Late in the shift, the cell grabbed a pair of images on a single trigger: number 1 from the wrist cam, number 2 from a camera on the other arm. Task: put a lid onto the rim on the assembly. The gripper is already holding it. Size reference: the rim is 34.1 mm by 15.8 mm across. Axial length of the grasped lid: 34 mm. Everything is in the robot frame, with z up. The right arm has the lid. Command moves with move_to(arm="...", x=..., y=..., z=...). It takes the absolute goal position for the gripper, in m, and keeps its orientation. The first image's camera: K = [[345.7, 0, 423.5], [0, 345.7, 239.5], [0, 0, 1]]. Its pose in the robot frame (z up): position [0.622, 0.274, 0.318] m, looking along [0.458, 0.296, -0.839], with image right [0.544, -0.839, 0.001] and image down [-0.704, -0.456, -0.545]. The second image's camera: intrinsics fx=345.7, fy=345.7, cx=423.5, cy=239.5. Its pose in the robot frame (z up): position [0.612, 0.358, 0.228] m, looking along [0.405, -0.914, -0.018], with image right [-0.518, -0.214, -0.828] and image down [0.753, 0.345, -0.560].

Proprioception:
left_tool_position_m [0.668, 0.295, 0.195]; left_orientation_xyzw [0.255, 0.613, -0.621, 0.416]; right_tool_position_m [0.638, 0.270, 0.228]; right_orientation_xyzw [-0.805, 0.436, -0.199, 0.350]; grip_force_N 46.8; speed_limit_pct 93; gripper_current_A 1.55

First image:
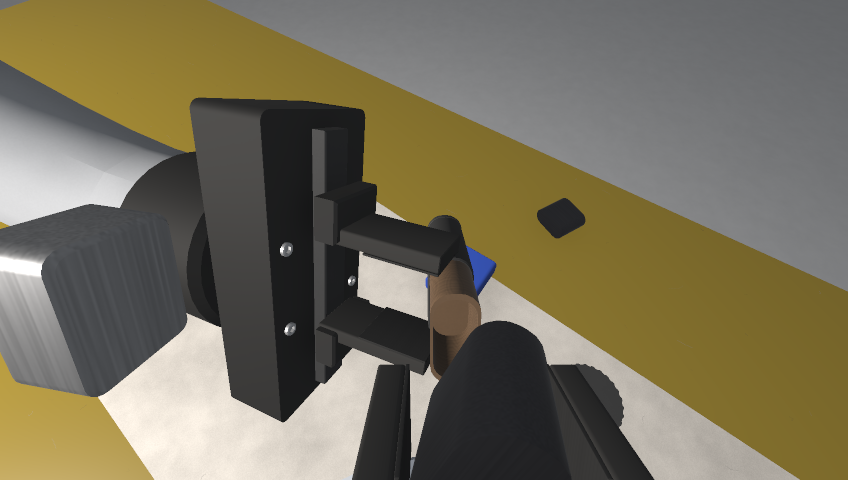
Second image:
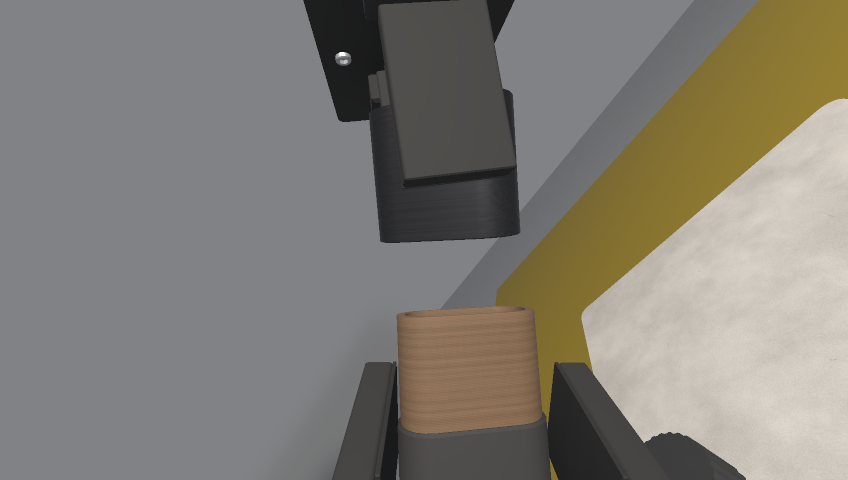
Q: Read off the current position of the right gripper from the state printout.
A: [0.638, 0.270, 0.228]

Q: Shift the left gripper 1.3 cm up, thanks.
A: move_to(arm="left", x=0.668, y=0.295, z=0.208)
